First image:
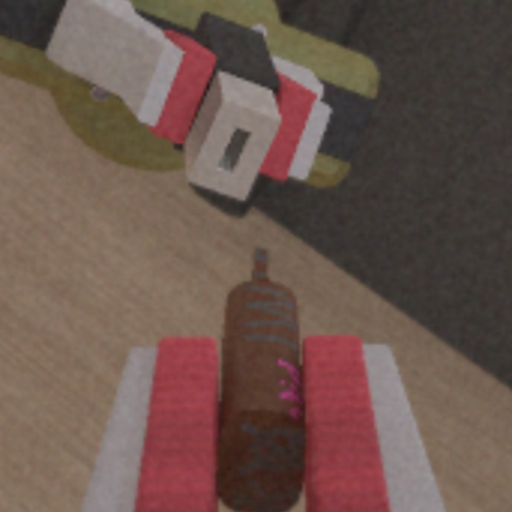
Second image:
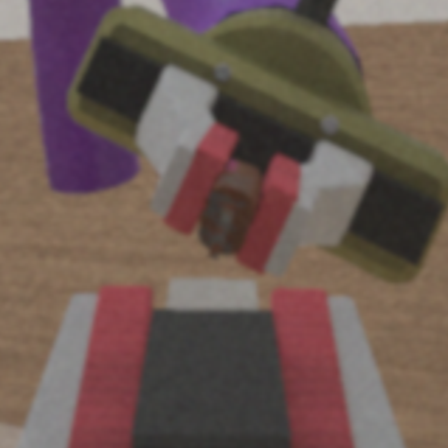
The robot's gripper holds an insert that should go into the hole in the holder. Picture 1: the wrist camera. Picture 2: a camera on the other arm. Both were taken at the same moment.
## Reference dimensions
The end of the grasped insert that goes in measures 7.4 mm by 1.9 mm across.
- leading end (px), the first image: (258, 270)
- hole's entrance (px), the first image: (234, 150)
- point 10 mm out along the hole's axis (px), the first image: (239, 177)
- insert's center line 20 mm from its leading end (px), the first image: (259, 360)
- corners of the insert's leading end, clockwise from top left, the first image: (254, 246), (267, 247), (263, 294), (249, 292)
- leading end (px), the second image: (218, 239)
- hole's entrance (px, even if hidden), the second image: (212, 343)
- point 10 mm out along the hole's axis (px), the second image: (212, 314)
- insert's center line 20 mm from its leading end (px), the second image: (229, 211)
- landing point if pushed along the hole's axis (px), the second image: (219, 332)
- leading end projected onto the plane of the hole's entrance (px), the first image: (232, 142)
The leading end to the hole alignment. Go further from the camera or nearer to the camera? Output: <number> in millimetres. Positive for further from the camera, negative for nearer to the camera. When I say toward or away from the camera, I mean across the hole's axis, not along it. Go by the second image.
+1.4
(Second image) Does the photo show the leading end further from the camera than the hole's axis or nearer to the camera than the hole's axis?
nearer
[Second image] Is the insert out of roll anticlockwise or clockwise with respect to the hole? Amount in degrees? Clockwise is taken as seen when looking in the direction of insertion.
19 degrees anticlockwise
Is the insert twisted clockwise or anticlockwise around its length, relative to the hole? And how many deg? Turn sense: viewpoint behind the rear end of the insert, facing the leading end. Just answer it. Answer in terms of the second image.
19 degrees anticlockwise
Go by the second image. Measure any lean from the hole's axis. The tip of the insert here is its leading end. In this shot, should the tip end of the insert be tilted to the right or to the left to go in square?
It should be tilted to the right.
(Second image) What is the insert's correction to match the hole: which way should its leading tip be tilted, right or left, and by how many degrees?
Right, 6 degrees
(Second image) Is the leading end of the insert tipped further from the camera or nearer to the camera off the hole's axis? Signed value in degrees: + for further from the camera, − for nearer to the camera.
-1
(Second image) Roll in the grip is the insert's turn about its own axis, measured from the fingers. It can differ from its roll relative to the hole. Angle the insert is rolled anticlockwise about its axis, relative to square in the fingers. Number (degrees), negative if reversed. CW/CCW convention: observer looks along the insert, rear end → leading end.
-6
